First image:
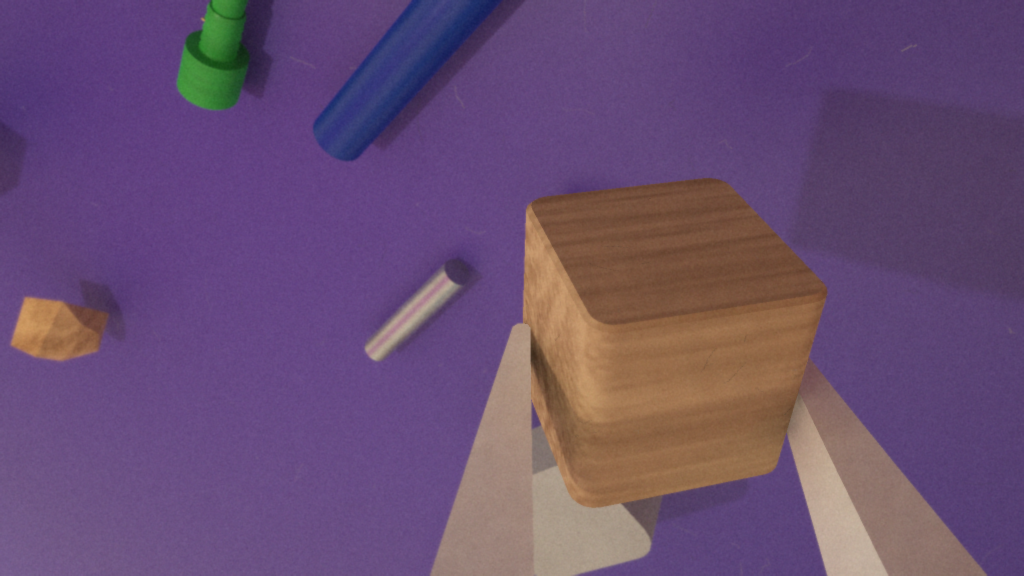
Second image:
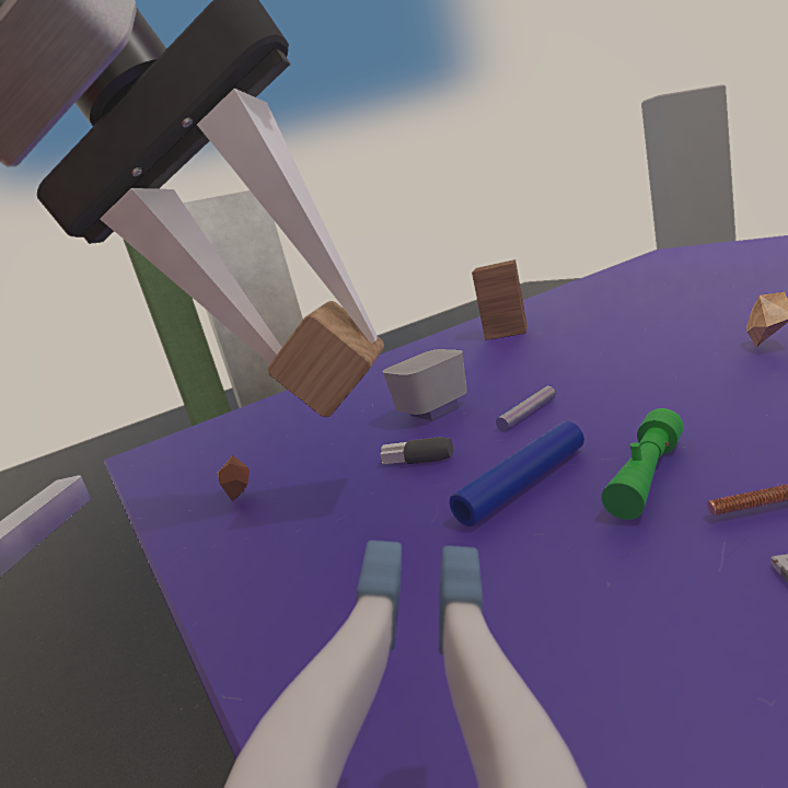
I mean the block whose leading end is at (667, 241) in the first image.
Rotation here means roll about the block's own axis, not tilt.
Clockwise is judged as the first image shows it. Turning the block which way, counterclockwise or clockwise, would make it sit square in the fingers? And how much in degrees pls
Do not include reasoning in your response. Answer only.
15° clockwise

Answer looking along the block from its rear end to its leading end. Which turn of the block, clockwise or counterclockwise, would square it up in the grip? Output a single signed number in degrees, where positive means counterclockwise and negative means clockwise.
15
